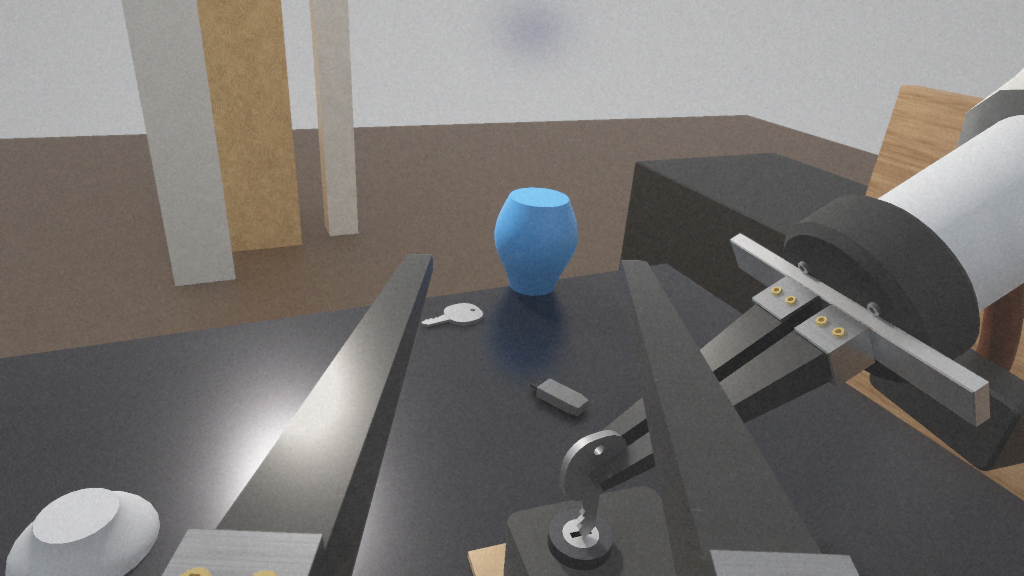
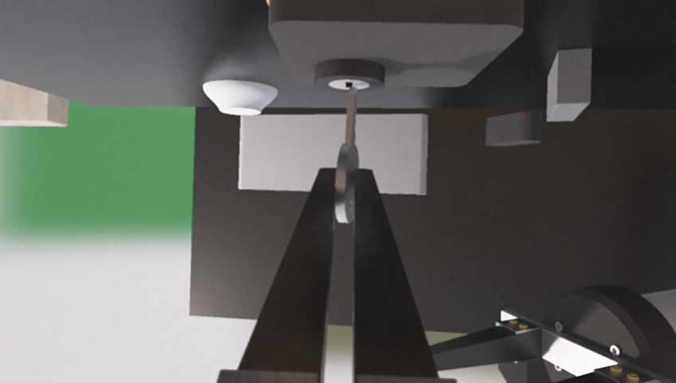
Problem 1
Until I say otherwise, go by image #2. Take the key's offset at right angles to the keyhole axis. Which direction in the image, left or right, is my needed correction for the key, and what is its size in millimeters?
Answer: Left, 1.5 mm
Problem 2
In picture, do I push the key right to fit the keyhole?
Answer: No
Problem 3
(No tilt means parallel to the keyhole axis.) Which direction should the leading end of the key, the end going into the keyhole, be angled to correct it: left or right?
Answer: left
